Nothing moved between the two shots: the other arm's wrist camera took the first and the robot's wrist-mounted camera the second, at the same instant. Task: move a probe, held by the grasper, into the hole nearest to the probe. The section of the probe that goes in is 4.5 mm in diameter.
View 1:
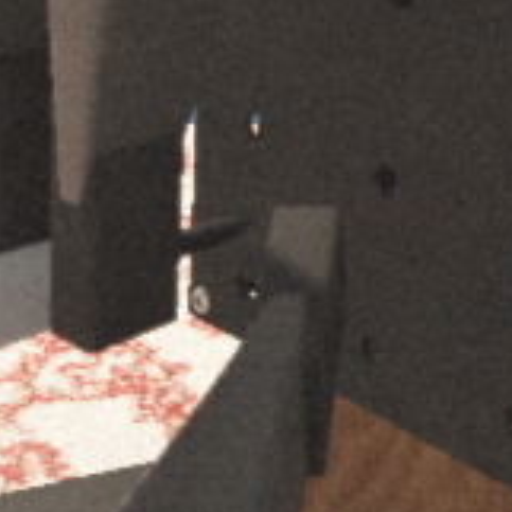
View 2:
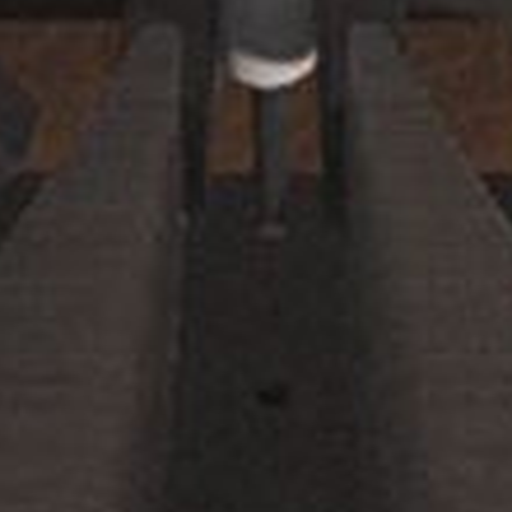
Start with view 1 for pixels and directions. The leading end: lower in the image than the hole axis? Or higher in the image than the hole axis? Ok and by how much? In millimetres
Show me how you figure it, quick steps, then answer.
Leading end at (251, 221), hole at (384, 181)
Gap along the axis ≈ 34.0 mm
Pushed straight in, it lands at (385, 174)
Its miss has a component of 5.7 px up in the image
Scale that way ≈ 5.32 px/mm
Offset = 5.7 / 5.32 = 1.1 mm
=> 1.1 mm higher
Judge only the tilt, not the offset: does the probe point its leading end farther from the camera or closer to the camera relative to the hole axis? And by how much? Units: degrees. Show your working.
If it were straight, the probe would be seen about 51° from end-on
It's seen about 49° from end-on
Its rear end leans 51 - 49 = 2° closer to the camera, so its leading end points farther from the camera
=> 2° farther
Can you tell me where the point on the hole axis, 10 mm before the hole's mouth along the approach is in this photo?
(348, 193)
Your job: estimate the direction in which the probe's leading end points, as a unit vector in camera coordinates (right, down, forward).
[0.62, -0.16, 0.77]
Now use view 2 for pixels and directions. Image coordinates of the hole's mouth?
(271, 390)
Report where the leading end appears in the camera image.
(270, 218)
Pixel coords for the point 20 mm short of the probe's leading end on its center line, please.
(268, 104)
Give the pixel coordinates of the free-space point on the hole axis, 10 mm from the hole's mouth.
(271, 340)
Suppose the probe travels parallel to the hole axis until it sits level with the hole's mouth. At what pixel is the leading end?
(271, 397)
